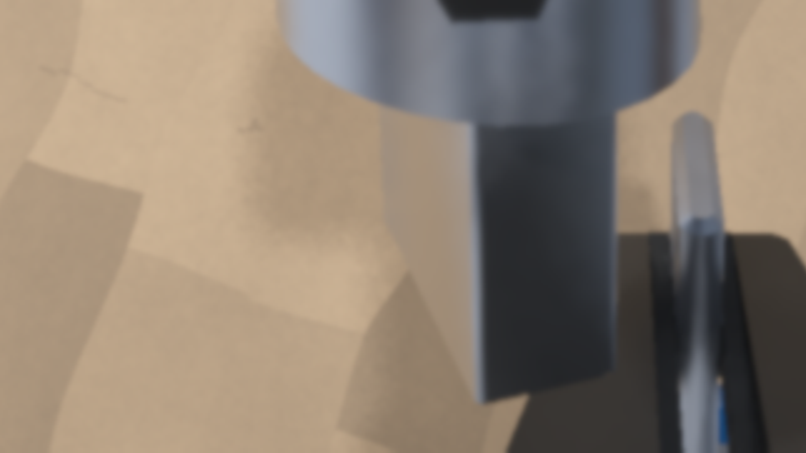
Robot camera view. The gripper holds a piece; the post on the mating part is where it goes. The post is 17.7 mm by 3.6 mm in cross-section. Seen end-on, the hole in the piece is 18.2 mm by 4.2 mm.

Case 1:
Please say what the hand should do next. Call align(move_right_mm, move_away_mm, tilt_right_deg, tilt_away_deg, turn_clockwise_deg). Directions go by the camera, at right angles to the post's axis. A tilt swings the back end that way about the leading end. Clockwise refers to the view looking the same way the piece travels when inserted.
align(14.8, 27.5, 0, -5, 22)
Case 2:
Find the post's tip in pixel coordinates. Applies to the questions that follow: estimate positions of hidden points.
x=696, y=161
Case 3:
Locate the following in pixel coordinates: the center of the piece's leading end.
x=490, y=290
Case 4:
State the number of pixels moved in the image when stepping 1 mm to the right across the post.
12.1
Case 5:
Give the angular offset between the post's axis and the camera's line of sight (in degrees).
57.3
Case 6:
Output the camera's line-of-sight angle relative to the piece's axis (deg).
58.0
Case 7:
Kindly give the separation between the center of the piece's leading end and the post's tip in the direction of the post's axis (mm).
8.2
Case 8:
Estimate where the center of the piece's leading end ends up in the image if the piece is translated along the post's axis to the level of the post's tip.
x=493, y=395
